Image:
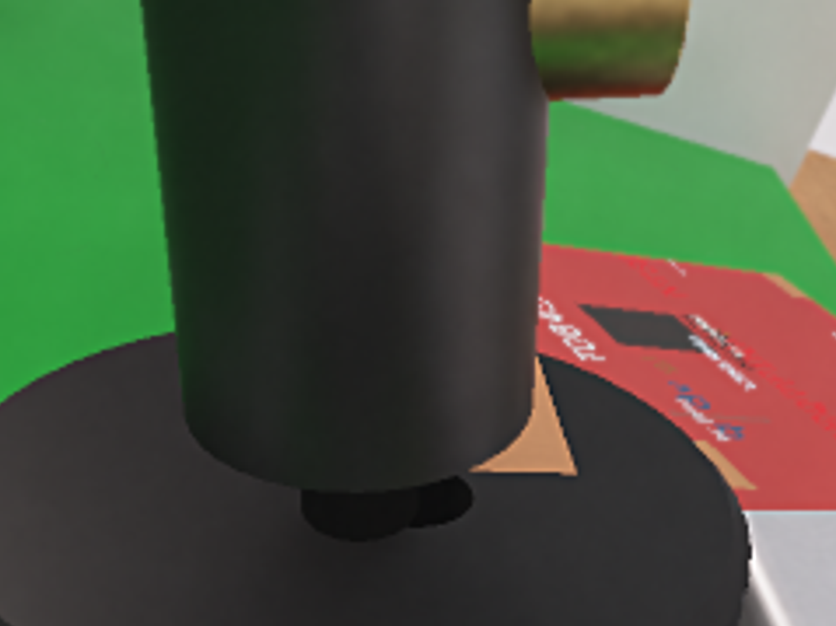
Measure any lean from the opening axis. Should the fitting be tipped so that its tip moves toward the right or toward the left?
Its tip should move toward the left.
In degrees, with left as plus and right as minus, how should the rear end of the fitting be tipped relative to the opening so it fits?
-3°
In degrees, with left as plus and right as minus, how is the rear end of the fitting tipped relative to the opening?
+3°
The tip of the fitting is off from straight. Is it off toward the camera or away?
away
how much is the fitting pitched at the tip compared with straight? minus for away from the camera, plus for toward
-4°
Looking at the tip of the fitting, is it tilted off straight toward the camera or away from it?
Away
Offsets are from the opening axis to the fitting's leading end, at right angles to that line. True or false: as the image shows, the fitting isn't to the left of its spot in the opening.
False
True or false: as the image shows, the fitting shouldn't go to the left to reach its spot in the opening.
True
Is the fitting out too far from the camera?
No
